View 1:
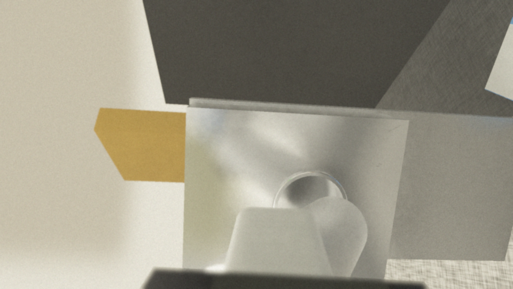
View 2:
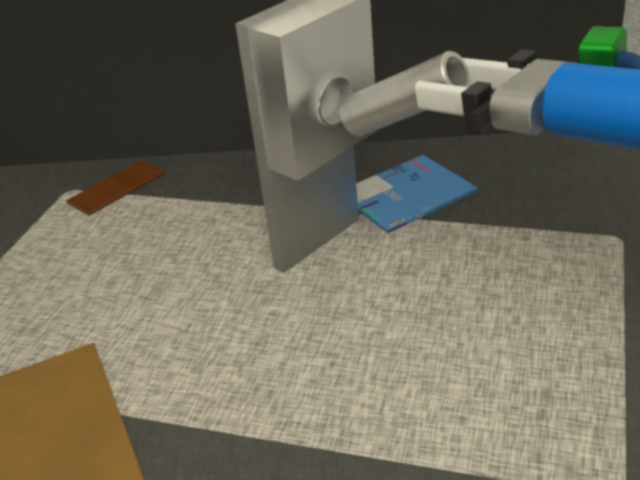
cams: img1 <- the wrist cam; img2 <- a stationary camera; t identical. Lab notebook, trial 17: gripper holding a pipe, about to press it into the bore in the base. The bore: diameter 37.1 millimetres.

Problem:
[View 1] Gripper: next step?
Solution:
Tilt the pipe's rear end 30 degrees to the right and 11 degrees toward the bottom of the picture, pivoting on its leading end. Shift the pipe 0.65 cm to the left and 0.27 cm toward the top of the picture. Then guide it straight in.
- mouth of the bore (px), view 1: (310, 208)
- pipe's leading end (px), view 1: (333, 228)
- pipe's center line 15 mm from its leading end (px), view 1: (326, 236)
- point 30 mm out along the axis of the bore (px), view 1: (326, 234)
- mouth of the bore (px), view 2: (336, 101)
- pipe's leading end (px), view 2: (354, 116)
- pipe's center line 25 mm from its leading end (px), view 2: (378, 106)
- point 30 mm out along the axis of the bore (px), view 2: (366, 110)
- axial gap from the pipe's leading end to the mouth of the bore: 1.97 cm
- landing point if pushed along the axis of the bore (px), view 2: (335, 109)
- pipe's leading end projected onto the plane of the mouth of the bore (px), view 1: (322, 212)

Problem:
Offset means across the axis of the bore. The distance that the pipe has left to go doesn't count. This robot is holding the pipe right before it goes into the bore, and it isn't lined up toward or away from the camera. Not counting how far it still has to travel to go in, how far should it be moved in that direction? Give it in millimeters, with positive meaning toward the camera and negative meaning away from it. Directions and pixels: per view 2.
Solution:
+2.0 mm
